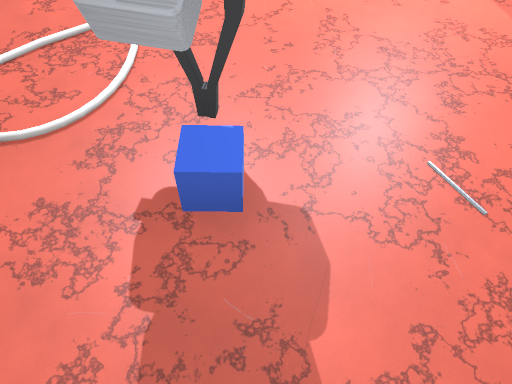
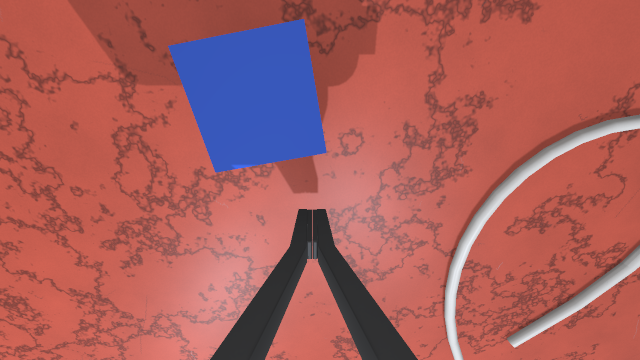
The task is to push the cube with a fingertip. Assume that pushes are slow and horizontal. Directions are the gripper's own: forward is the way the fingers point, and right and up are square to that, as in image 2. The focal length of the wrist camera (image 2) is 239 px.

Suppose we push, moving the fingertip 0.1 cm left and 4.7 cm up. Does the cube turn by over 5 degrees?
Yes.
